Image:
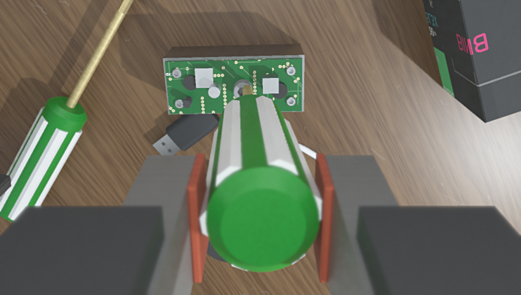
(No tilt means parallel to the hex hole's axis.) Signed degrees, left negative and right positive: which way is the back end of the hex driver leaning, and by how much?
+2°
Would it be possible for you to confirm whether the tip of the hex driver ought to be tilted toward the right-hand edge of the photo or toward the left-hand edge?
It ought to be tilted toward the right-hand edge.
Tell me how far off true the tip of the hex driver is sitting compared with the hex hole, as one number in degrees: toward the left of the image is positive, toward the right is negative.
2°
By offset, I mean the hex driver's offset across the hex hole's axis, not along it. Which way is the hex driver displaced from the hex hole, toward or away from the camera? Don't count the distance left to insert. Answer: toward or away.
toward
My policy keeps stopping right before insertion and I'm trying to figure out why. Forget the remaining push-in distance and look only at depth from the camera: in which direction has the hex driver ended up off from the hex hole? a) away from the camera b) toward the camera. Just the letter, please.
b
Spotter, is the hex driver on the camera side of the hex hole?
Yes
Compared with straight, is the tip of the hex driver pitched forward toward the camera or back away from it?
The tip is pitched back away from the camera.
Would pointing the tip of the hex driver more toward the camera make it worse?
No
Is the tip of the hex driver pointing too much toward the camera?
No
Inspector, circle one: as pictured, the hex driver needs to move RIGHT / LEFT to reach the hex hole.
Left
